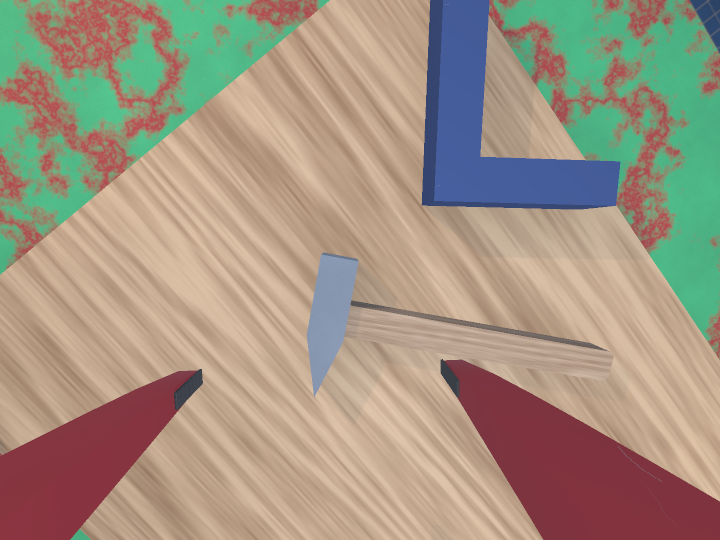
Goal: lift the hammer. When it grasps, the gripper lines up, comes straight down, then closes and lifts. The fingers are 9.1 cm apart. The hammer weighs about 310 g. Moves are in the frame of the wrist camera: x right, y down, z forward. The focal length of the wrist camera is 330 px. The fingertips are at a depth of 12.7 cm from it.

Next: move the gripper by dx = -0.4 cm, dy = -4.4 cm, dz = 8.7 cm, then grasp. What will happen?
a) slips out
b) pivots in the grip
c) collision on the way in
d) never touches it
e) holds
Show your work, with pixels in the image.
Open fingertips: (261, 264) and (402, 260)
Their height above the table: 0.4 cm
Way in: clear.
The fingers overlap it by 1.9 cm from their tips.
Width at the pads: 2.3 cm
Once gripped, the pads press on it about 5° from head-on.
Weight: about 310 g
Center of mass: (348, 314), 3.4 cm horizontally from the middle of where it's gripped
The pads can hold that.
Answer: e

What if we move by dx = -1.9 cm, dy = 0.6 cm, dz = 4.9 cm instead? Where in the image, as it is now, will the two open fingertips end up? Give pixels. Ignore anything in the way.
(211, 357) and (383, 350)

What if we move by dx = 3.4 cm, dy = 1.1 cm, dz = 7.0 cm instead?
(316, 356) and (468, 350)

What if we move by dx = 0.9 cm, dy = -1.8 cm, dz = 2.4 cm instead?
(248, 319) and (448, 313)

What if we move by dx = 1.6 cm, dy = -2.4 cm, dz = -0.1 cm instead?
(242, 312) and (480, 304)
